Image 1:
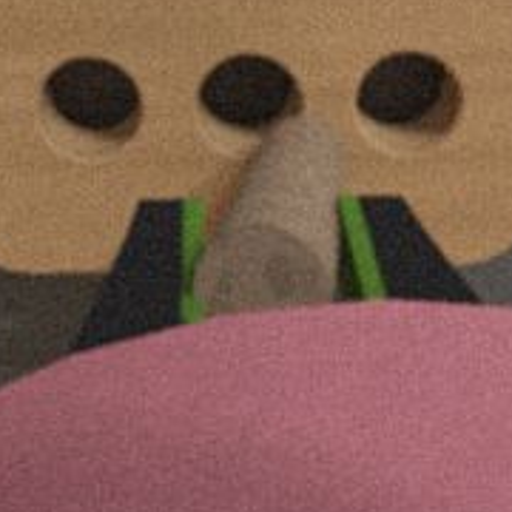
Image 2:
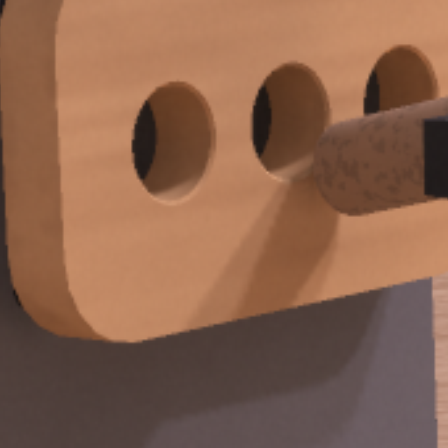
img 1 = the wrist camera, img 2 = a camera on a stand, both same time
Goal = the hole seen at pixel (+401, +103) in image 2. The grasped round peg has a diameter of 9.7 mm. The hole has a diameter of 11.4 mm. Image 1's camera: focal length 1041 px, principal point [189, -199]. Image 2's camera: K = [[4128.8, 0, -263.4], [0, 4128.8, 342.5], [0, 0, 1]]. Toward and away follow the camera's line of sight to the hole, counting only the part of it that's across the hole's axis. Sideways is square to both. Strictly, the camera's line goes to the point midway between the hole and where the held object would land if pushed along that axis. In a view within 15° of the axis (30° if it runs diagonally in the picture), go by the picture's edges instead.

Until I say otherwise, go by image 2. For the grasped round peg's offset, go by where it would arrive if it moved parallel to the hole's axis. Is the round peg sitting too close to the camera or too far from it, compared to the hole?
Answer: Too close
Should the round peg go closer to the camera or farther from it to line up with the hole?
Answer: Farther
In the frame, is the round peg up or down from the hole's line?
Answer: It's down from the line in the frame.
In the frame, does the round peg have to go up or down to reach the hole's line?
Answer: It has to go up in the frame.
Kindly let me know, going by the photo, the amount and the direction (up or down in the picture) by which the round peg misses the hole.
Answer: Down, 6.9 mm
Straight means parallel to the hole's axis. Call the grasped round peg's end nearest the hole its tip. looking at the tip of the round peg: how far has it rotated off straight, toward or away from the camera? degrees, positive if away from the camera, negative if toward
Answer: +12°
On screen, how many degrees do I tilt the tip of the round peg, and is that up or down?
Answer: 10°, up
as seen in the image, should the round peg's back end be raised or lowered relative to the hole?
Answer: it should be lowered.
